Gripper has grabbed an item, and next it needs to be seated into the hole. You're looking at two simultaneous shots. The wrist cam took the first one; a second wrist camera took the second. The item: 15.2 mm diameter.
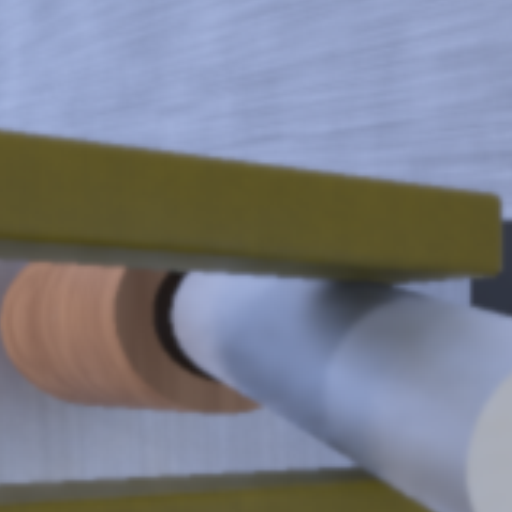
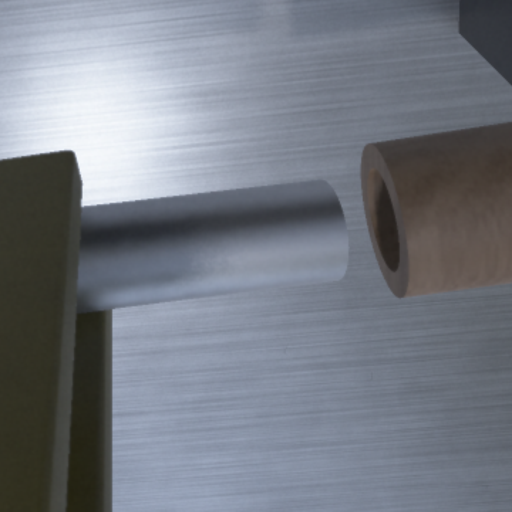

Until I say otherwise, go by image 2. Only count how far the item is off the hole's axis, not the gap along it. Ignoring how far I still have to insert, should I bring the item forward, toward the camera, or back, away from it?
I should bring it back.
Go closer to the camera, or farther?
Farther.
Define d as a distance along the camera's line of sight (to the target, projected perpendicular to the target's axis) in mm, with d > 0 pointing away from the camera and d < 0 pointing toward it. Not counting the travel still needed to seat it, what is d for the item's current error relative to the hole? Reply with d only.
-0.7
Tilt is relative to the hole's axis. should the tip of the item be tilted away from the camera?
no
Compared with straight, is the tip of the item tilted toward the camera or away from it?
The tip is tilted 11.2° away from the camera.
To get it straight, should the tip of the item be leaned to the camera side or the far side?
Lean it 11.2° to the camera side.
